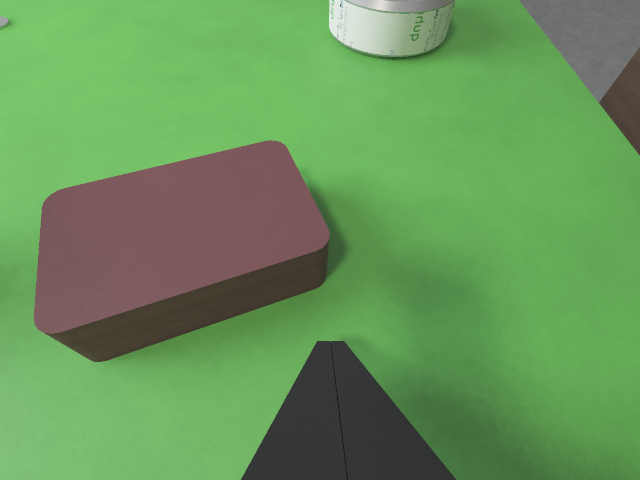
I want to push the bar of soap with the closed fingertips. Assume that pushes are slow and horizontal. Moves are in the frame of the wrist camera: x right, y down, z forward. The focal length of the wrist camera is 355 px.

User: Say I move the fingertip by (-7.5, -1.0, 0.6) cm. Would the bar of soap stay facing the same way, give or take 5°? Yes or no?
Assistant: No

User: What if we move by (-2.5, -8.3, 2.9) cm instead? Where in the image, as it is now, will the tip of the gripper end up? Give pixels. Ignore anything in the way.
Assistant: (261, 120)

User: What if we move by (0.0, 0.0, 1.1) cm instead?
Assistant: (329, 353)

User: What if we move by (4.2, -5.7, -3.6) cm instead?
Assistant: (545, 142)

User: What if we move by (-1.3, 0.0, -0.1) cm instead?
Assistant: (285, 365)
